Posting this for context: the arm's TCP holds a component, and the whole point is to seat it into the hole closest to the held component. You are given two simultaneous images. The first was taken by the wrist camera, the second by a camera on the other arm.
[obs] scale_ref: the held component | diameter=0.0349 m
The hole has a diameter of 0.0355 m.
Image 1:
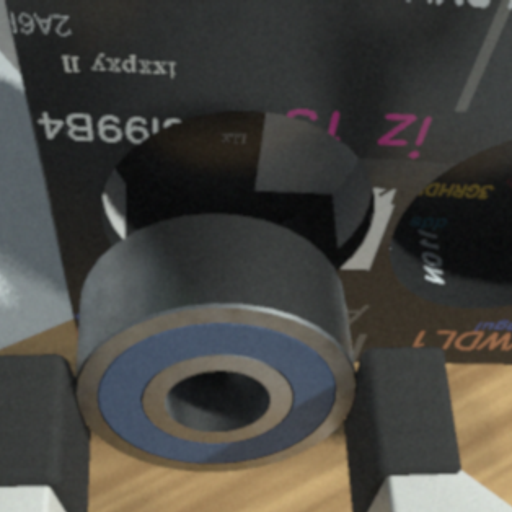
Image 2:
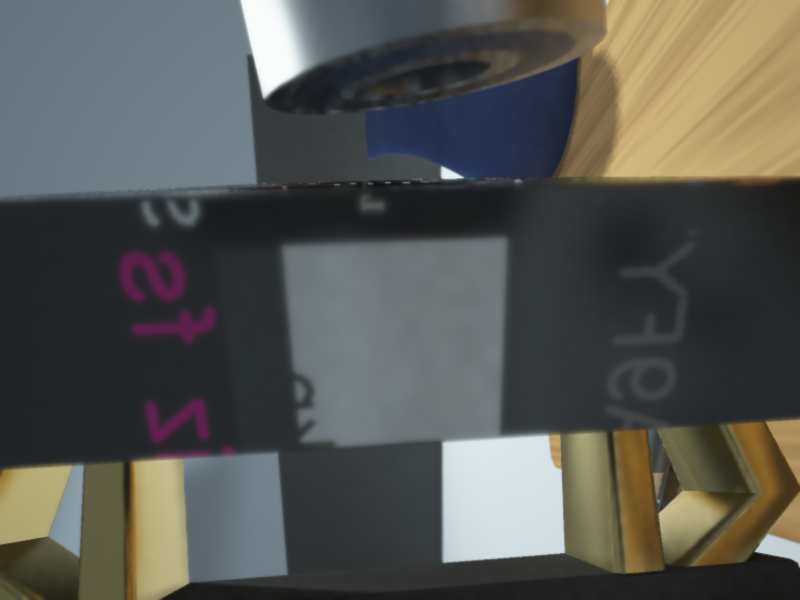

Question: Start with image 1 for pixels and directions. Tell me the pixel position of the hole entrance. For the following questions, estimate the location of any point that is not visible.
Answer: (239, 222)
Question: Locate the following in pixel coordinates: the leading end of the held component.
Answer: (214, 319)
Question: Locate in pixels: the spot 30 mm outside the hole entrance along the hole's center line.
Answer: (248, 429)
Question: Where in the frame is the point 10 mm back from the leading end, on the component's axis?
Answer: (216, 379)
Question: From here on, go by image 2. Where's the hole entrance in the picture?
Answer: (374, 184)
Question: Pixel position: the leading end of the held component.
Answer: (428, 79)
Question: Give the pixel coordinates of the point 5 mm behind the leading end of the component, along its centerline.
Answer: (421, 27)
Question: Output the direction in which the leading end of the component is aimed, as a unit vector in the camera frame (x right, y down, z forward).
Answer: [0.17, 0.95, 0.27]
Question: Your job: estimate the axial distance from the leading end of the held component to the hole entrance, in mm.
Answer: 10.8 mm
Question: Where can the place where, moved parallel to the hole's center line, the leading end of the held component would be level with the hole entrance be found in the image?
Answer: (429, 183)
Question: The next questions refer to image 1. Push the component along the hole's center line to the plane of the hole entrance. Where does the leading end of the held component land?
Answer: (212, 252)
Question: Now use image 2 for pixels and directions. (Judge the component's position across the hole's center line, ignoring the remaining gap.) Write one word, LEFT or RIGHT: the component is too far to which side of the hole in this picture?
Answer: RIGHT
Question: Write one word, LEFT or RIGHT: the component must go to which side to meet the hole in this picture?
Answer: LEFT
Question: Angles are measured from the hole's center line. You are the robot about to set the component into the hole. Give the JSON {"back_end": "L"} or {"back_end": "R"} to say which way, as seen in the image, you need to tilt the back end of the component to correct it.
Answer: {"back_end": "R"}
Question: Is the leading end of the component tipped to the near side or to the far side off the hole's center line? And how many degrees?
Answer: far side, 0.4 degrees
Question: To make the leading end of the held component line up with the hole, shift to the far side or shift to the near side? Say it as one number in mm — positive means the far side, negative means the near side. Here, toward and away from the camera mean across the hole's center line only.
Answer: 2.8
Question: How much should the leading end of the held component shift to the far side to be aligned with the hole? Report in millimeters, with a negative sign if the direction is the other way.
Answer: 2.8
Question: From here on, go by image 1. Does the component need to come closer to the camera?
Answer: Yes.
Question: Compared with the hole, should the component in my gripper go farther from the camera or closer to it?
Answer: It should go closer to the camera.
